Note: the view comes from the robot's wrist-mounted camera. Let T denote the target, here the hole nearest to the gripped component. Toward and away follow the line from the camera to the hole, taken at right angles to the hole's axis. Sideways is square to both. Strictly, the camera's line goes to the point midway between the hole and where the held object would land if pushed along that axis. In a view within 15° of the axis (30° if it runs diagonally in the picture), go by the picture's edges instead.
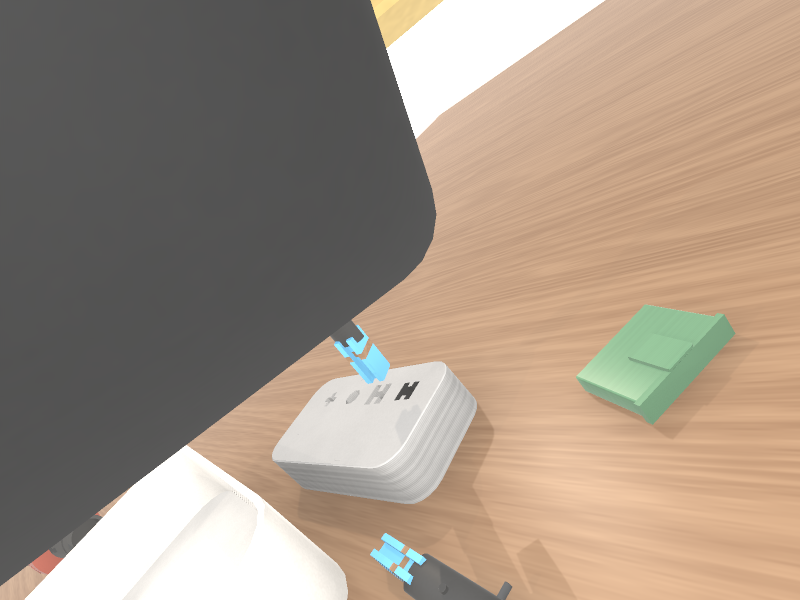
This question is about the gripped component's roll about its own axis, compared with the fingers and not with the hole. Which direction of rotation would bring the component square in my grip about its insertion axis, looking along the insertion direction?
Counterclockwise
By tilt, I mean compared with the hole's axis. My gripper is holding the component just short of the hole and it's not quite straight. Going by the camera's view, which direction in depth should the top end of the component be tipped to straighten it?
Away from the camera
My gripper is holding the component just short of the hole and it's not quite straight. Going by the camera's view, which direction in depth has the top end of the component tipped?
Toward the camera
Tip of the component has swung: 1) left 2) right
1
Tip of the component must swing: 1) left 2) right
2
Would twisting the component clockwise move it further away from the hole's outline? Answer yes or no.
No
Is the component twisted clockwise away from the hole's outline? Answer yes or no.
No
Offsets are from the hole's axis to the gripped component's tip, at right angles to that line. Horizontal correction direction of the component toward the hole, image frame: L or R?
R
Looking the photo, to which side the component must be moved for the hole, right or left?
Right
